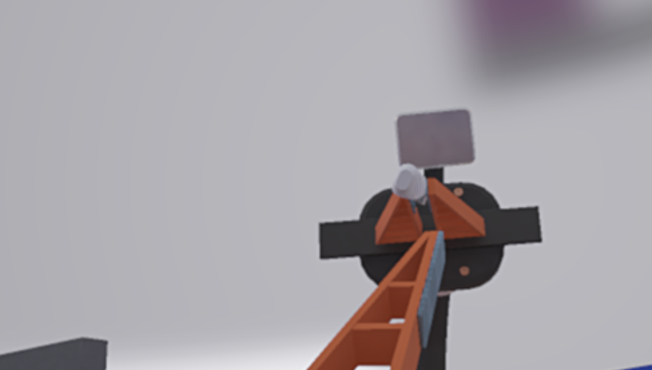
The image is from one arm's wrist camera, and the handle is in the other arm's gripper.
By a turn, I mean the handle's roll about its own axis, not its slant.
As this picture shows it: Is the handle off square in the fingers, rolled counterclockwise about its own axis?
No
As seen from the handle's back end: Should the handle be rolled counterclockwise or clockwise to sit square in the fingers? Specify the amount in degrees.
Clockwise, 27.6°
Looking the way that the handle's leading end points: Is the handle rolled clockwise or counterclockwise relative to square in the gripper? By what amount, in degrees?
Counterclockwise, 27.6°
